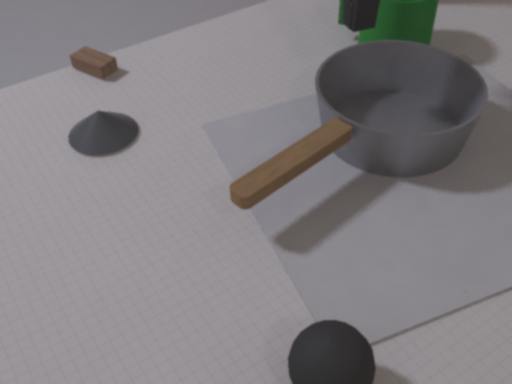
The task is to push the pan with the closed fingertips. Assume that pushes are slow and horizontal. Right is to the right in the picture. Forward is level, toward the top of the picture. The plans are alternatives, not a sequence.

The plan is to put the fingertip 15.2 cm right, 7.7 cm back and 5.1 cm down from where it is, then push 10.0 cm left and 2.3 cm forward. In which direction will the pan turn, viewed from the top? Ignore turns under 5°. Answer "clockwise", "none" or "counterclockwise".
none

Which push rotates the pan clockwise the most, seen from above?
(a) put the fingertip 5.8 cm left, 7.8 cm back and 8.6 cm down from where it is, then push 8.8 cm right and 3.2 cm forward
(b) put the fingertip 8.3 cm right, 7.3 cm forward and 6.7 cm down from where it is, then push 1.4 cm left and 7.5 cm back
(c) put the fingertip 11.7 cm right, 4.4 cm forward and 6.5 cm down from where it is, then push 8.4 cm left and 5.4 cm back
(b)
